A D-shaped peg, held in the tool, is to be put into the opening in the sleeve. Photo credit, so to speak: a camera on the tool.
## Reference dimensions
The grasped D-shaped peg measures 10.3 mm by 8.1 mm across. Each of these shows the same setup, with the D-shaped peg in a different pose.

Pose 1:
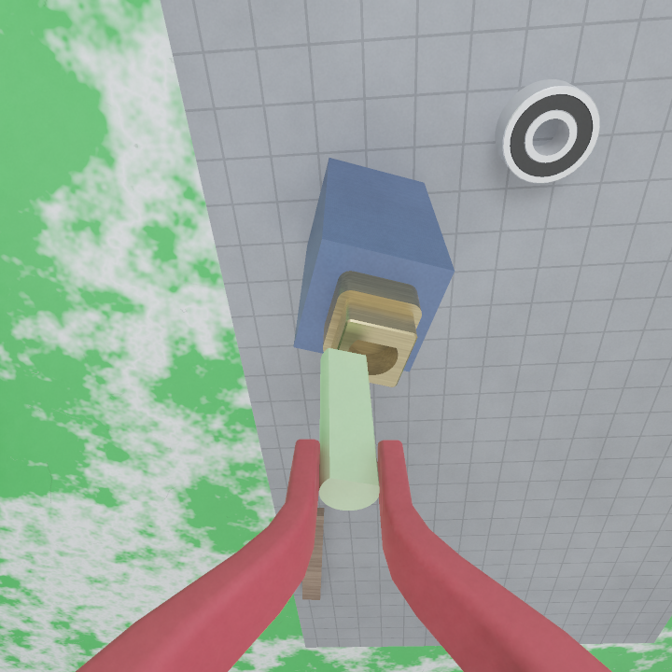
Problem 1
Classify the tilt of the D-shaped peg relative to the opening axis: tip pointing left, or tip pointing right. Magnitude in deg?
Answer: left, 2°
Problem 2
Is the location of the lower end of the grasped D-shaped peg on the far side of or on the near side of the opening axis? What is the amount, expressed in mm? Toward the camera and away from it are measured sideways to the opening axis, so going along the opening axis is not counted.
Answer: near side, 2.4 mm
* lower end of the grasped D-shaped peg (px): [343, 361]
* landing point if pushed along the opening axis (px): [343, 348]

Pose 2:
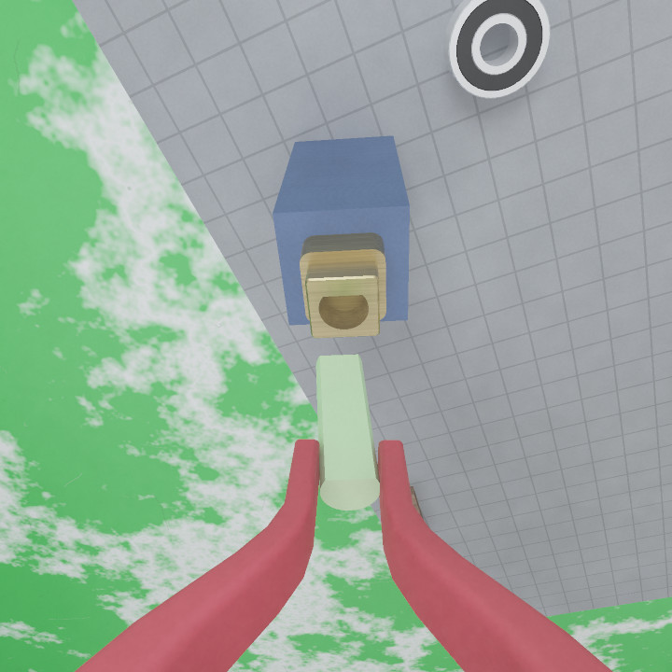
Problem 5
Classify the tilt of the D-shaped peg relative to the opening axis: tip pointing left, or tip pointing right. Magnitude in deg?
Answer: left, 4°
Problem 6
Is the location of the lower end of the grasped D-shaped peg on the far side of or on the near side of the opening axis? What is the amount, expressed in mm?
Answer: far side, 7.0 mm
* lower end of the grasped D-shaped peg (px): [339, 365]
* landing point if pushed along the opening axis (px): [340, 333]

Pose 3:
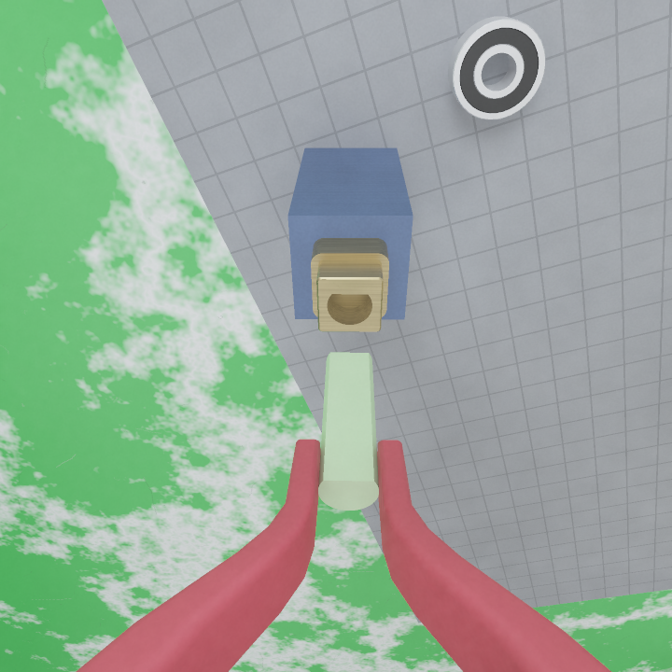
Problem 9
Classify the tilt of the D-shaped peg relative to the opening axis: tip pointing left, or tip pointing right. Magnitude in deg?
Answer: 0°
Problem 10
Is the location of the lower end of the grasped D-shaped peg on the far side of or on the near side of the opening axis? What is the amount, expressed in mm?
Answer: 0.0 mm
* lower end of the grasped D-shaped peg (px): [349, 362]
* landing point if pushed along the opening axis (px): [349, 306]

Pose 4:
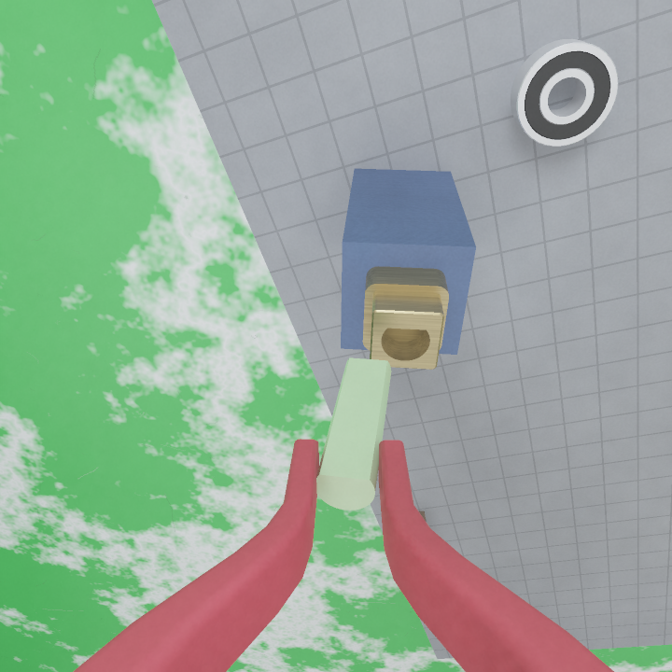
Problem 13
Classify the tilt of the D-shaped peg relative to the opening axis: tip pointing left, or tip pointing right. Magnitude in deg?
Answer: right, 5°
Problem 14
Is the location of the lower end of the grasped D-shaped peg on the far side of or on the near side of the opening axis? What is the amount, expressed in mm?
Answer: near side, 0.7 mm
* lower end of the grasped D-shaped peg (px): [368, 370]
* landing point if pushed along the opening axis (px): [369, 339]

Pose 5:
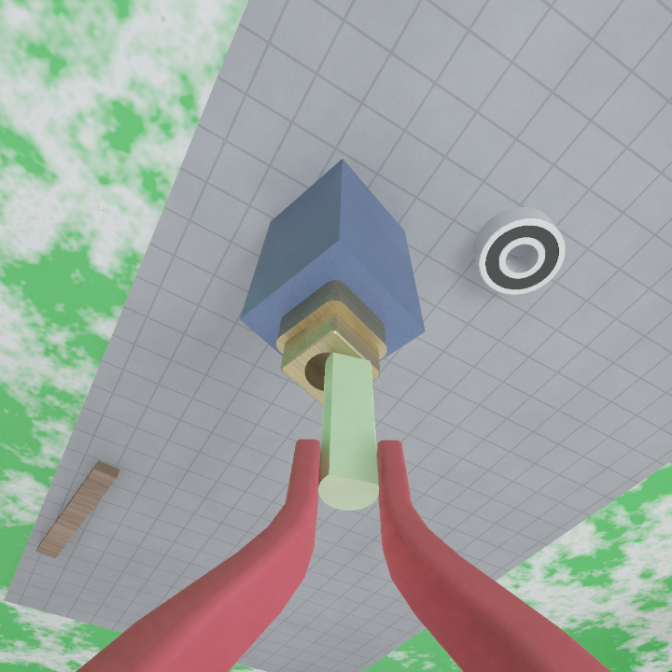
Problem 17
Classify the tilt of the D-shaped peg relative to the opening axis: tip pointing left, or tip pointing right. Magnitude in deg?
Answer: 0°
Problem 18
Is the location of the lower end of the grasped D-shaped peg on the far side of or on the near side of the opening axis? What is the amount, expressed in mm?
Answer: near side, 2.0 mm
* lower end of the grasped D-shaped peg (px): [348, 366]
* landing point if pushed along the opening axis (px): [348, 366]

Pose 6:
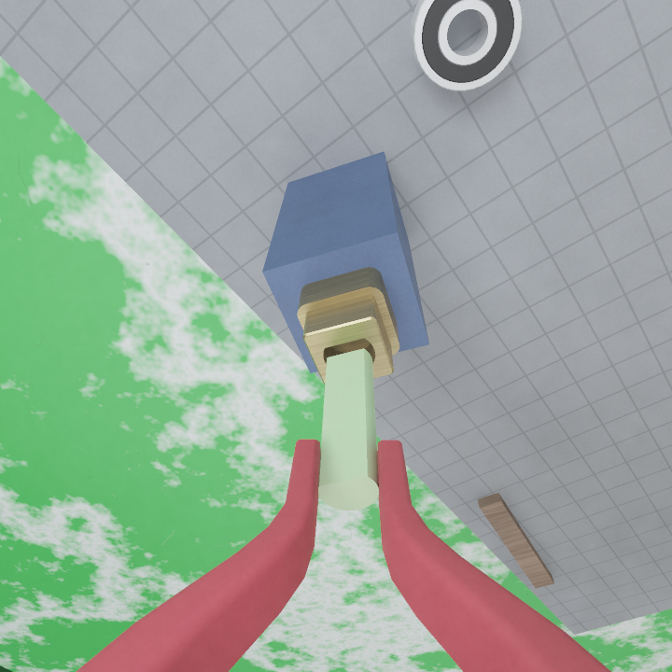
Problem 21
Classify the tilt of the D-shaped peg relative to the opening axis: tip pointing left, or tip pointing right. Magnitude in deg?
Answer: 0°
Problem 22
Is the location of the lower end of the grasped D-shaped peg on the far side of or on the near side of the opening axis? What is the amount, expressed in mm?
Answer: far side, 0.7 mm
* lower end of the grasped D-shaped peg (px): [349, 362]
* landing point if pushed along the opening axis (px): [349, 358]
